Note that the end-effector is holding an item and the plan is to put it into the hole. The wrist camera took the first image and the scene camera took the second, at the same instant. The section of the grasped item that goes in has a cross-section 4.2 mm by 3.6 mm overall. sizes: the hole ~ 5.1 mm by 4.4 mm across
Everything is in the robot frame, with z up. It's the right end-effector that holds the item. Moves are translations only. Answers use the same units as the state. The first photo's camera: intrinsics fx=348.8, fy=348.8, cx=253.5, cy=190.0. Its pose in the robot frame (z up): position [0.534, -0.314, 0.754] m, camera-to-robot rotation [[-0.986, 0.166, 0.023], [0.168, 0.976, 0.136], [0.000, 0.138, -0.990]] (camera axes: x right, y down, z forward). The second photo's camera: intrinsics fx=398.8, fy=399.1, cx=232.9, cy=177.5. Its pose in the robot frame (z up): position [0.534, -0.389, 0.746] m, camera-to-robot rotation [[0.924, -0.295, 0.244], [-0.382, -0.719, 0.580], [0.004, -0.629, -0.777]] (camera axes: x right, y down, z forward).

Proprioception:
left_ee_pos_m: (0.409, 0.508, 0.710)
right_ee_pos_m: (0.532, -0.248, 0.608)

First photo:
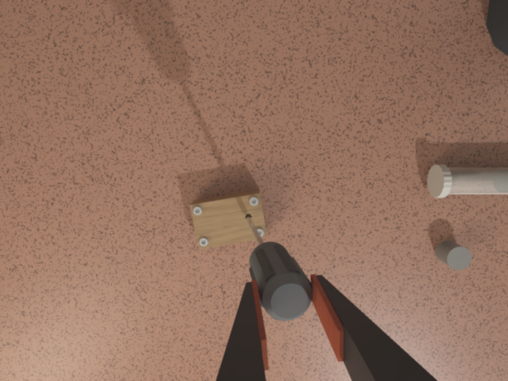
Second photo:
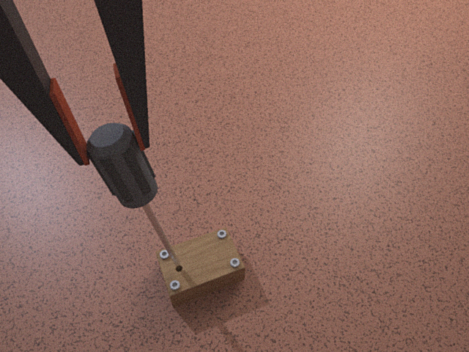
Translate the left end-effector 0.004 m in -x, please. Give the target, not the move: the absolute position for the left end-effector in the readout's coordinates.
(0.405, 0.508, 0.710)

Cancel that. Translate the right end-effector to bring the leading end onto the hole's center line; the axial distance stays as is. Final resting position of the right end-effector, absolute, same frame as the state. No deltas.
(0.532, -0.249, 0.608)
